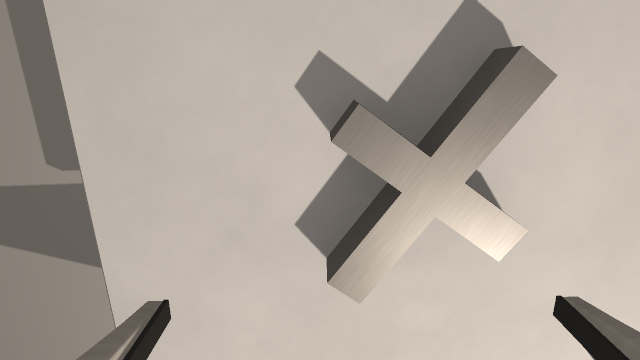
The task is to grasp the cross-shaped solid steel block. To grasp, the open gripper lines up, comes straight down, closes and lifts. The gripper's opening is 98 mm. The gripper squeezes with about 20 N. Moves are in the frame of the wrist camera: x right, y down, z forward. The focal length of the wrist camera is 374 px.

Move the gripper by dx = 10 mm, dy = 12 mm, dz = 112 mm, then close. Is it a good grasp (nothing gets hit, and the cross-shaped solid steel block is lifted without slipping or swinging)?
No.
